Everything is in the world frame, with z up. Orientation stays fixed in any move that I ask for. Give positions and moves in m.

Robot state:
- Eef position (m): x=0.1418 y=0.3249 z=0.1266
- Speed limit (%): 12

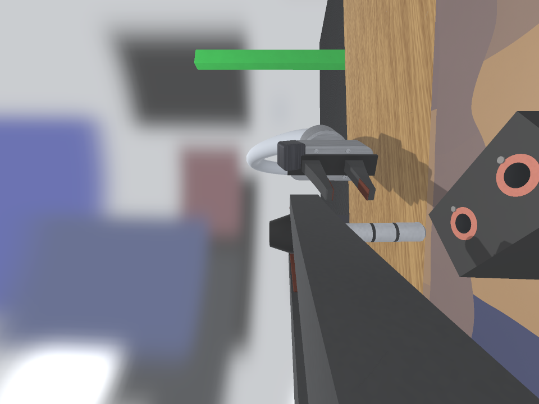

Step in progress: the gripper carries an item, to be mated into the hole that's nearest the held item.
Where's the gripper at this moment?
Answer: x=0.1418 y=0.3249 z=0.1266

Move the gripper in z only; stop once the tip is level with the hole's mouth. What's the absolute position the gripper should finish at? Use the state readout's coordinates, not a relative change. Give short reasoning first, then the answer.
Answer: Now at x=0.1418 y=0.3249 z=0.1266
Move by x=0.0000 y=0.0000 z=-0.0134
x: 0.1418 + 0.0000 = 0.1418
y: 0.3249 + 0.0000 = 0.3249
z: 0.1266 - 0.0134 = 0.1132
=> x=0.1418 y=0.3249 z=0.1132
